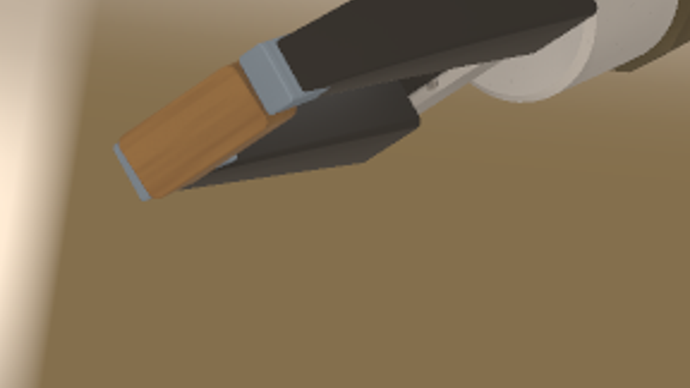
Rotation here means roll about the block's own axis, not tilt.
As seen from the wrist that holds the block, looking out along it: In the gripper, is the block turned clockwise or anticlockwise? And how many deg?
1 degree clockwise

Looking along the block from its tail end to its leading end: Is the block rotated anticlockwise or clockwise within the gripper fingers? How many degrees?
1 degree clockwise
